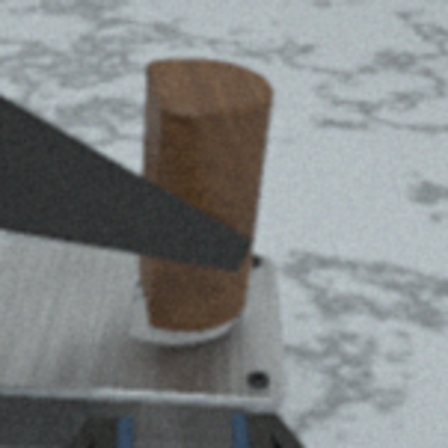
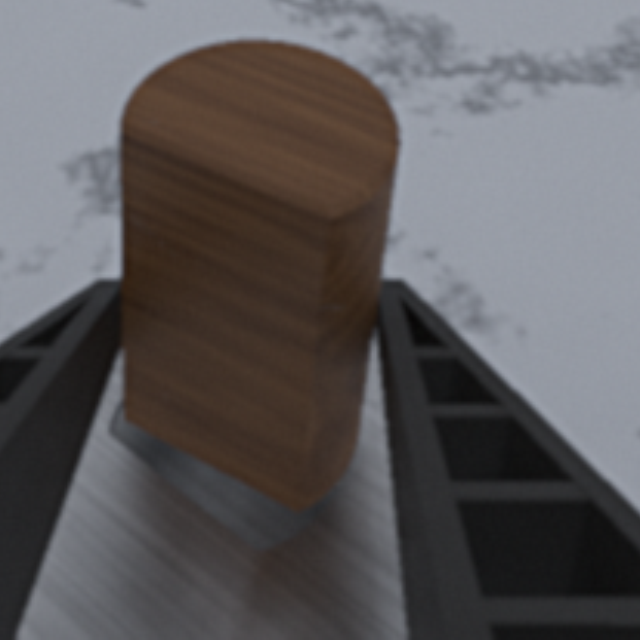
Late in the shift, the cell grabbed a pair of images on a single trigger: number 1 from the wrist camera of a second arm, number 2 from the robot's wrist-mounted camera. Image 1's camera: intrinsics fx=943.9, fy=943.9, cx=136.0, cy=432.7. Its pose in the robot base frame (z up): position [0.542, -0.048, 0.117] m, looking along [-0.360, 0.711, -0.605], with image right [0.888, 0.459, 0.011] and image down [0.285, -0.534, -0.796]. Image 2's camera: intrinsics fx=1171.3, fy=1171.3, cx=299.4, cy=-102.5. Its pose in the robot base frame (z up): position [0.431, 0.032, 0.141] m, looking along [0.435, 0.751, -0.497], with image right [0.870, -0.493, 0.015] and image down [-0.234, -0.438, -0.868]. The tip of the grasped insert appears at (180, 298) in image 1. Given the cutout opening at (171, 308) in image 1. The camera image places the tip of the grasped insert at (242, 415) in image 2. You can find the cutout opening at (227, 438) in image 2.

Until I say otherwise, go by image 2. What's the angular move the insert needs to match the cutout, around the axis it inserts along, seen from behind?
10.2 degrees clockwise
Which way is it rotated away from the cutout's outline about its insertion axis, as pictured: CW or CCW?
CCW
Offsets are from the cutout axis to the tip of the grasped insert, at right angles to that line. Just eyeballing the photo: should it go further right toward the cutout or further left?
It should go further left.
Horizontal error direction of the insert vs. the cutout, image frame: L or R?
R
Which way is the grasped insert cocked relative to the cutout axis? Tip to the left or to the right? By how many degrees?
Left, 2.9 degrees
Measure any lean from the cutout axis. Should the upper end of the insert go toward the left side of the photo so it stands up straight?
Yes
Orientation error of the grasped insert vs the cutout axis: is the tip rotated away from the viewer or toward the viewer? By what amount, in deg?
Away, 0.2 degrees
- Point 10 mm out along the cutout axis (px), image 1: (172, 265)
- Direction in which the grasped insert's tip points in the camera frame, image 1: [-0.04, 0.77, 0.64]
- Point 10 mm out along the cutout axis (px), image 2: (225, 382)
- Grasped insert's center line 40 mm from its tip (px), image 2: (258, 158)
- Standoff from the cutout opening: 3.0 mm
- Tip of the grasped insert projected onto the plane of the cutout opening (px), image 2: (242, 431)
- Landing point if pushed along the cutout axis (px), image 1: (179, 310)
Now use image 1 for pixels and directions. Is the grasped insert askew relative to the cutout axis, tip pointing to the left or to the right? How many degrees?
Left, 1.7 degrees
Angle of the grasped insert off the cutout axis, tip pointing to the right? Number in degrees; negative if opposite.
-1.7
